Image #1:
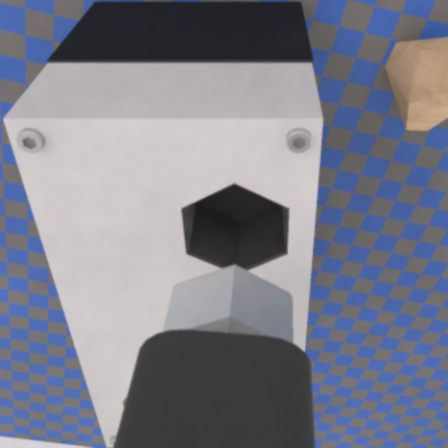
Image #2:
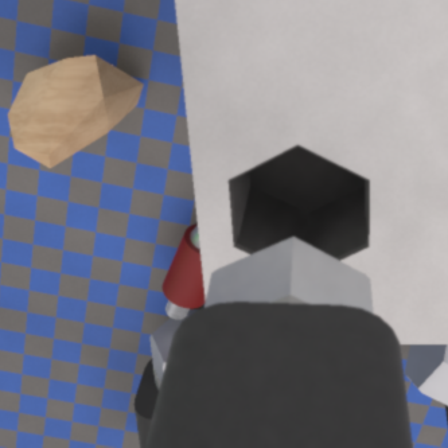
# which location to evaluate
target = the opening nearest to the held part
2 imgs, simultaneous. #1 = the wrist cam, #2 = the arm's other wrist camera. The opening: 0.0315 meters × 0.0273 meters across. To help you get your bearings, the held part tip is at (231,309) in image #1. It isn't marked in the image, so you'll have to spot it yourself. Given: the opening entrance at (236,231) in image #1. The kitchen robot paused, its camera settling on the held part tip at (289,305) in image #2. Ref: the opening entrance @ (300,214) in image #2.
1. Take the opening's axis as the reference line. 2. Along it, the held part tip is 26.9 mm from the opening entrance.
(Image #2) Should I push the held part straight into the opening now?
No. Tilt the held part's tail end 2 deg left, pivoting on its tip. Twist it 4 deg counterclockwise, as seen from its tail end. Then guide it straight in.
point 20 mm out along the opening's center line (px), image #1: (233,287)
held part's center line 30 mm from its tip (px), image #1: (218,437)
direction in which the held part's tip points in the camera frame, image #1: [0.04, -0.57, 0.82]
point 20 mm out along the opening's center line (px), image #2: (292,279)
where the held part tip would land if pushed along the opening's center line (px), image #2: (300,214)
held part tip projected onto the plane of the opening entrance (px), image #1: (236,232)
